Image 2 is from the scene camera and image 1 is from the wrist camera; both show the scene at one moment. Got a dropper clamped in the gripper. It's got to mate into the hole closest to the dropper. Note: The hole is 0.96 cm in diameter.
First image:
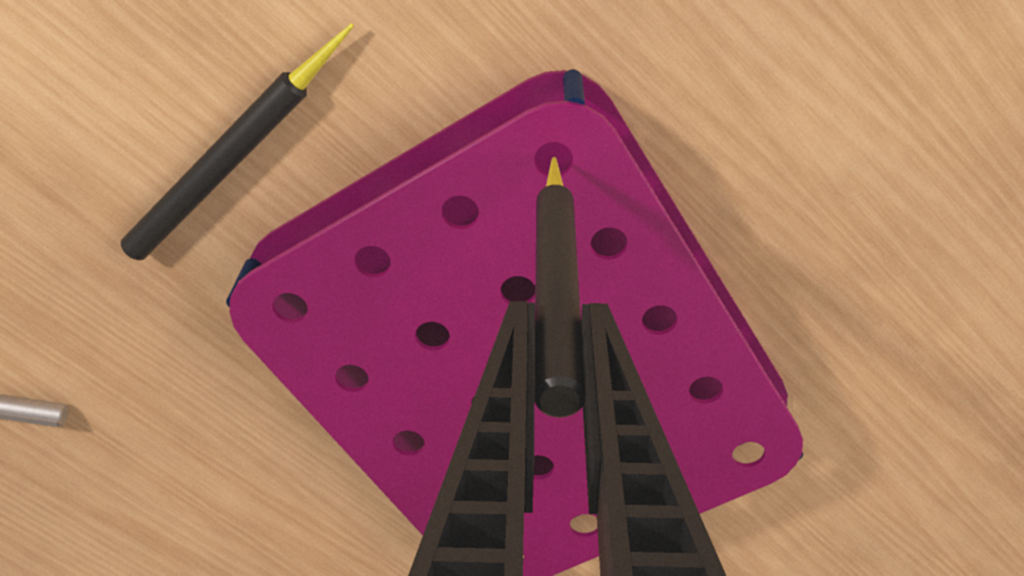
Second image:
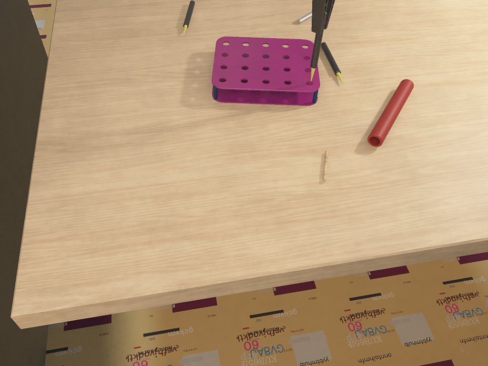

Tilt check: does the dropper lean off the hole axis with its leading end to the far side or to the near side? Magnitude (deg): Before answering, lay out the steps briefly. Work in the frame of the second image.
If it were straight, the dropper would be seen about 54° from end-on
It's seen about 54° from end-on
Its tail end leans 54 - 54 = 0°
=> 0°

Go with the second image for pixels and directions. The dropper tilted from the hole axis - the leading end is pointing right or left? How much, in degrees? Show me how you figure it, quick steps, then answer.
Leading end at (311, 81)
50 mm back along its center line: (317, 47)
If it were straight, that would be at (316, 47)
The difference has a component of 0.2 px right
At about 0.85 px/mm, that's 0.2 / 0.85 = 0.2 mm
Its tail end leans asin(0.2 / 50) = 0° that way
=> 0°

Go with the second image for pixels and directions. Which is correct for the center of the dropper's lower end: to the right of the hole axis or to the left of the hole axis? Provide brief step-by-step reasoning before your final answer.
Leading end at (311, 81), hole at (309, 83)
Gap along the axis ≈ 3.6 mm
Pushed straight in, it lands at (310, 83)
Its miss has a component of 1.3 px right
Scale that way ≈ 0.79 px/mm
Offset = 1.3 / 0.79 = 1.6 mm
=> right

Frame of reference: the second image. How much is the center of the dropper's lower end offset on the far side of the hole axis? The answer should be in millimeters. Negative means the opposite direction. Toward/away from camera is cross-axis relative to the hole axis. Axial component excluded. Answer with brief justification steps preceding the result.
The second image: leading end at (311, 81), hole at (309, 83)
The first image: leading end at (554, 159), hole at (553, 159)
Let g be the gap along the axis, d the offset away from the second image's camera, and s the offset to the right in the second image
s ≈ 1.7 mm
In the second image it looks 2.5 mm out along the axis: 0.8 g + 0.59 d = 2.5
In the first image it looks 0.1 mm across the axis (right is positive): -0.94 d - 0.34 s = 0.1
Solving: g = 3.7 mm, d = -0.7 mm
=> -0.7
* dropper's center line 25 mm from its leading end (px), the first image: (555, 205)
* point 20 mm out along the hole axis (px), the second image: (311, 70)
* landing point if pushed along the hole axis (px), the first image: (553, 153)
